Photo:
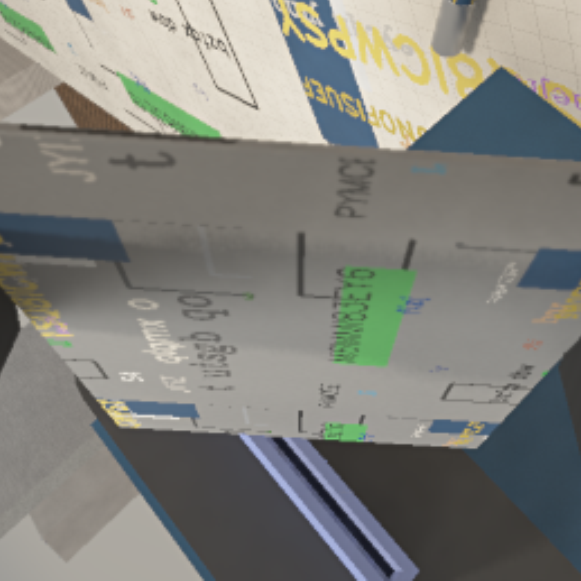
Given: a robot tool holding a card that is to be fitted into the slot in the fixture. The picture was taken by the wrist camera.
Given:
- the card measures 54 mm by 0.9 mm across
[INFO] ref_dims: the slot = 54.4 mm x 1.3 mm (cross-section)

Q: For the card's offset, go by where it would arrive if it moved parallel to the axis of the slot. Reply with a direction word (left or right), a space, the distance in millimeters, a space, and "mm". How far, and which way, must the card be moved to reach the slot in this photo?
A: left 5 mm
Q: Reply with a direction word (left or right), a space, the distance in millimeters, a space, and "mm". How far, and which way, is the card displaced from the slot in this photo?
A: right 5 mm
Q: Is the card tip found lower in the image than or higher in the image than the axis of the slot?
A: Lower
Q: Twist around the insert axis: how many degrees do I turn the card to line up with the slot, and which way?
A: 43°, clockwise
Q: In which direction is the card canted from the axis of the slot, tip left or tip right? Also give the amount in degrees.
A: Right, 1 degree
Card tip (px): (299, 434)
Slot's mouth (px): (267, 425)
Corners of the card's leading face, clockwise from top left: (130, 421), (466, 441), (467, 448), (129, 427)
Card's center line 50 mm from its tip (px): (299, 329)
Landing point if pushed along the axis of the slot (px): (298, 440)
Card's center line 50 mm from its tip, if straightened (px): (306, 331)
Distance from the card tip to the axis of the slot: 5 mm
